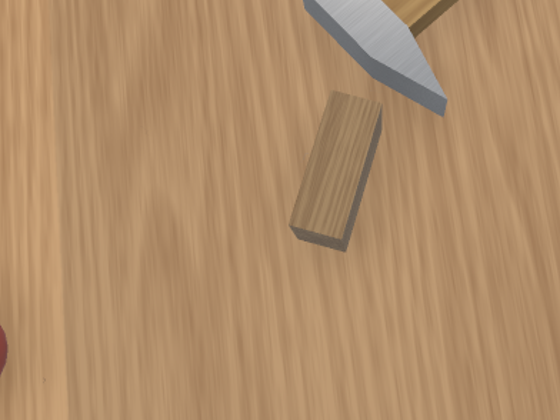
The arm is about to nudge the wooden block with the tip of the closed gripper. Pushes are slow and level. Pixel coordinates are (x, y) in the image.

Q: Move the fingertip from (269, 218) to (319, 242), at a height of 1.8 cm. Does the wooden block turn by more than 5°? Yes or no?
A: Yes

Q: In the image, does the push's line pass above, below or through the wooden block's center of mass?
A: Below it

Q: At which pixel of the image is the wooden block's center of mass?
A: (338, 173)

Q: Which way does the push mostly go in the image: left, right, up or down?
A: right
